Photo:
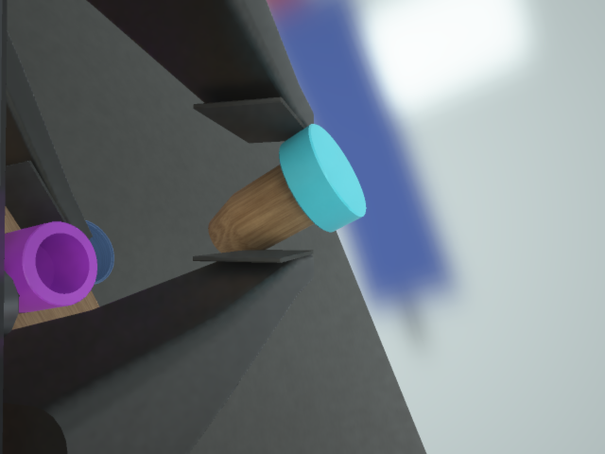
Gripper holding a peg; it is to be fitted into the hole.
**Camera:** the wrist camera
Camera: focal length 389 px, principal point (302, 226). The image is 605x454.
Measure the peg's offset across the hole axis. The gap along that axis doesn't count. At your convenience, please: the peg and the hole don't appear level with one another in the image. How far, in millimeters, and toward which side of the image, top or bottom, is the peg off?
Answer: Toward the bottom, 2.3 mm
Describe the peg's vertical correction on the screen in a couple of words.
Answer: Move it up
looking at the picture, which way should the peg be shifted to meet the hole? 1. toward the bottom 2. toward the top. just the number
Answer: 2
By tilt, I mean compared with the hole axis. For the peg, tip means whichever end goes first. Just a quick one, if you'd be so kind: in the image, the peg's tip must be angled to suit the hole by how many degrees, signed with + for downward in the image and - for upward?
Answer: -16°
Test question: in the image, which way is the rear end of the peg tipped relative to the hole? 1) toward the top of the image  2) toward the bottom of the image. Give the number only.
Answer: 1
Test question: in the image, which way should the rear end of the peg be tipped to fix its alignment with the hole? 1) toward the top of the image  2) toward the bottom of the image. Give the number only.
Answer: 2
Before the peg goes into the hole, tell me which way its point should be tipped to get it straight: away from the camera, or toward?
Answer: Toward
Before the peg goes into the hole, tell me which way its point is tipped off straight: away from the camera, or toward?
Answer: Away
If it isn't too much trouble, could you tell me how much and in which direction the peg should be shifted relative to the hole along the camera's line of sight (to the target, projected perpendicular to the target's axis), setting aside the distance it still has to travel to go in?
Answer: 7.3 mm toward the camera
